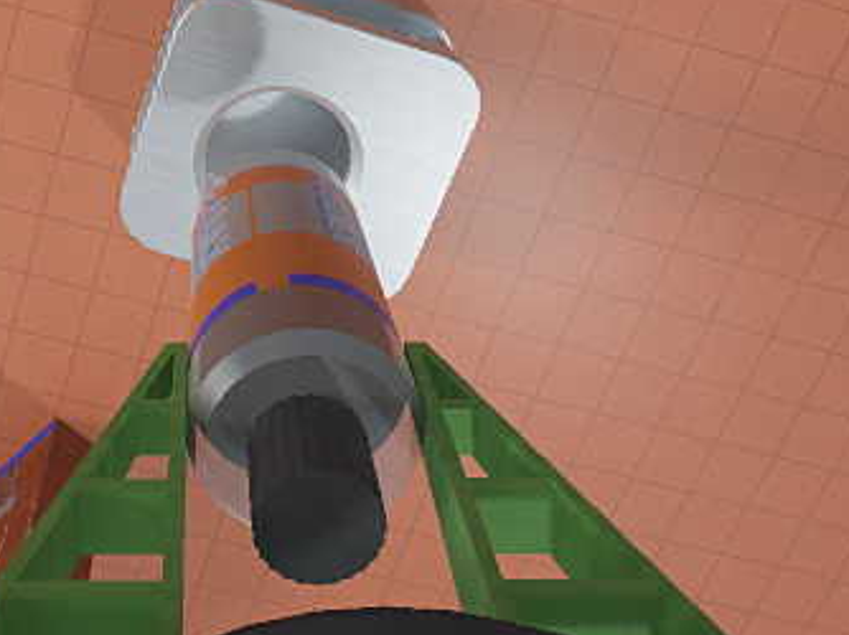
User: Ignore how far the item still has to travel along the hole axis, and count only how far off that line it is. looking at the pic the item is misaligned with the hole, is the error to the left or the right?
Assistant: to the left
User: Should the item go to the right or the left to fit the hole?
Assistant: It should go to the right.
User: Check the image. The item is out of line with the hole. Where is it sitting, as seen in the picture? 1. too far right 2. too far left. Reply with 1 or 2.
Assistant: 2
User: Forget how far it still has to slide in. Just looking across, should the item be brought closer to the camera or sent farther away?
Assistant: farther away
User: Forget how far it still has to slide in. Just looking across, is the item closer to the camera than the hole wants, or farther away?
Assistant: closer
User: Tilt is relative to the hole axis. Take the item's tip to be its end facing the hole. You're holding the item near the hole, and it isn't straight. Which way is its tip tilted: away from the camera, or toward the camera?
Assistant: away
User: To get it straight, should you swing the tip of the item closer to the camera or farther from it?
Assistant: closer
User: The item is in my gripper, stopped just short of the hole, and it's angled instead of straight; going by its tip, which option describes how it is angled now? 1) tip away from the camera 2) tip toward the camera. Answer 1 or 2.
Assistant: 1
